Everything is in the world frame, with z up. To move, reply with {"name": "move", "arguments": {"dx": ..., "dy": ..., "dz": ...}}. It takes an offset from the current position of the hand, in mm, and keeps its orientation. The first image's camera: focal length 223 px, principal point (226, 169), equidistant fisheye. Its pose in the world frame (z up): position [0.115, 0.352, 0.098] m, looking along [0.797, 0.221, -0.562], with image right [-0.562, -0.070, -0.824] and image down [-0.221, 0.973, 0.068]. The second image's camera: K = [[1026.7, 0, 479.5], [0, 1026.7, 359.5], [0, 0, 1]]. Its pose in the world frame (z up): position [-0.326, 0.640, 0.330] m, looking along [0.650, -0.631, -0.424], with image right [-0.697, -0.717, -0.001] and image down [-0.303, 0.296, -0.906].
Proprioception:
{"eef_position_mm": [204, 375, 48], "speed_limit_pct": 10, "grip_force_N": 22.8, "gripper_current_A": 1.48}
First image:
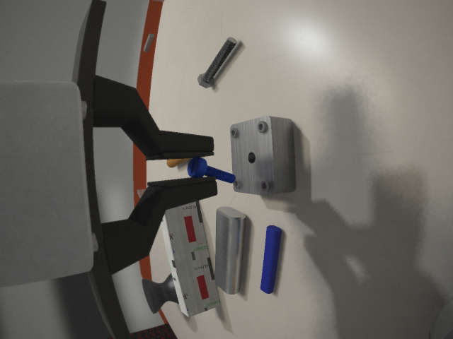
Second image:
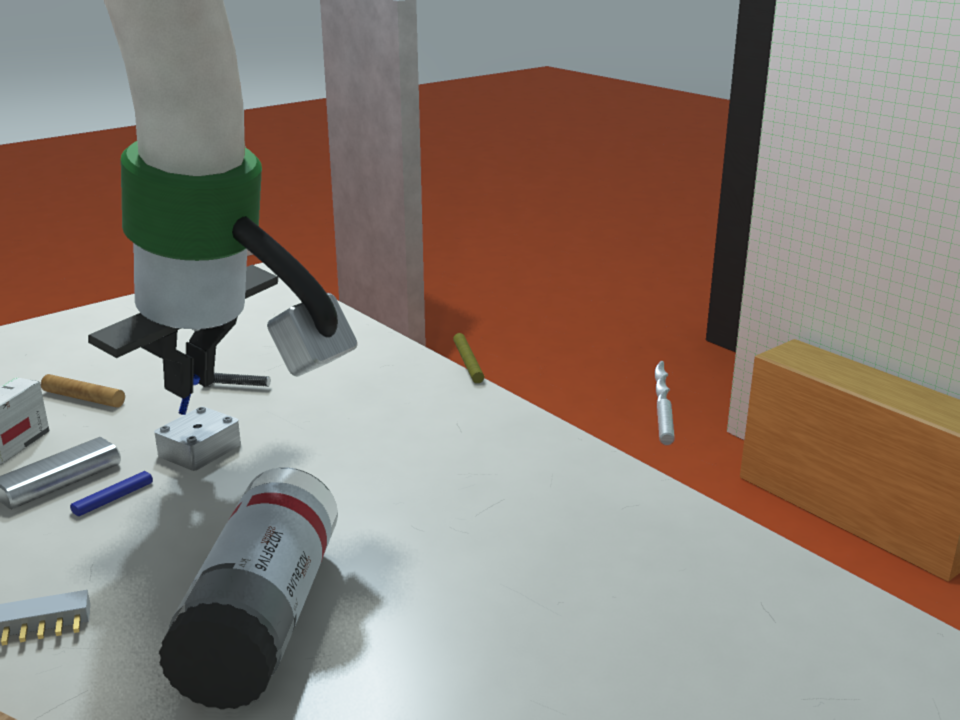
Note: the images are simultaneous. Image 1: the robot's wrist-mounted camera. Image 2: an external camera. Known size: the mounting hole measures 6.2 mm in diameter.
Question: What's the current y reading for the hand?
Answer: 375 mm

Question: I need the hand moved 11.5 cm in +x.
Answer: {"name": "move", "arguments": {"dx": 115, "dy": 0, "dz": 0}}
